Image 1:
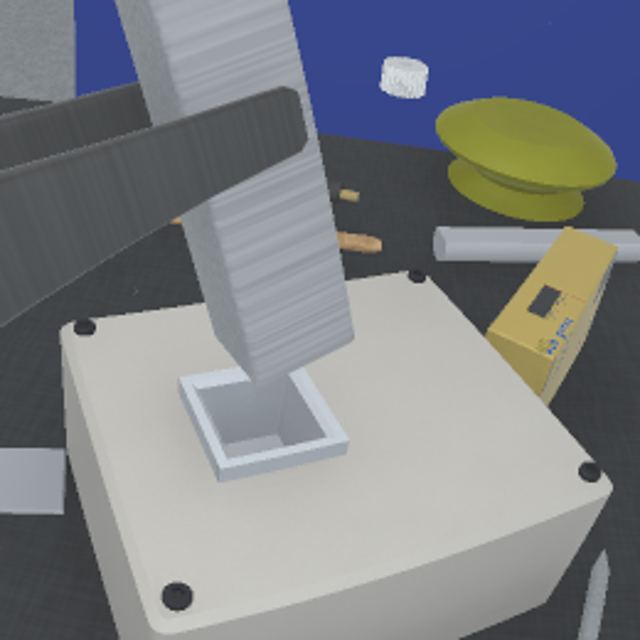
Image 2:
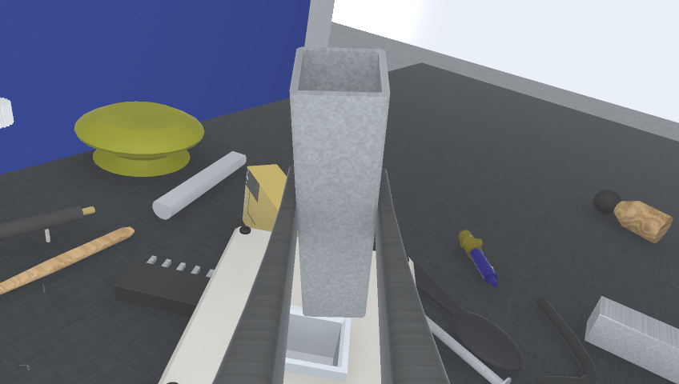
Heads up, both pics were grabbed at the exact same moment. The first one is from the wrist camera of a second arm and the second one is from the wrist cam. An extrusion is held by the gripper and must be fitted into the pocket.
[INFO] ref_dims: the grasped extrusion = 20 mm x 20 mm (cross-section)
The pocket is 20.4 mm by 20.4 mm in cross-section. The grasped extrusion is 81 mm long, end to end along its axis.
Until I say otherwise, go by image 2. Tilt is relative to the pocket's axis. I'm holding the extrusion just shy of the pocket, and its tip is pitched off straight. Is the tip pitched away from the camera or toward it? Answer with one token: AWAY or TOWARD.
AWAY
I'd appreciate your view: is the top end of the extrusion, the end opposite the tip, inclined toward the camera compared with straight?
Yes
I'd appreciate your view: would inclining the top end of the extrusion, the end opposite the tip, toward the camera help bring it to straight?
No
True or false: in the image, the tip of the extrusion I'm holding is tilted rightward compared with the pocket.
True
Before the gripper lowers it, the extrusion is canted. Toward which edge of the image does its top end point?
Left
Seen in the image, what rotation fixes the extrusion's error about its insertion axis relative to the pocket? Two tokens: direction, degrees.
clockwise 5
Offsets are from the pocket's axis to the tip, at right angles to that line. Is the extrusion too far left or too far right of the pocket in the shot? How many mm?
Right, 4.5 mm
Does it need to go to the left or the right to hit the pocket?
left
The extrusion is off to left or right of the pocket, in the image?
Right
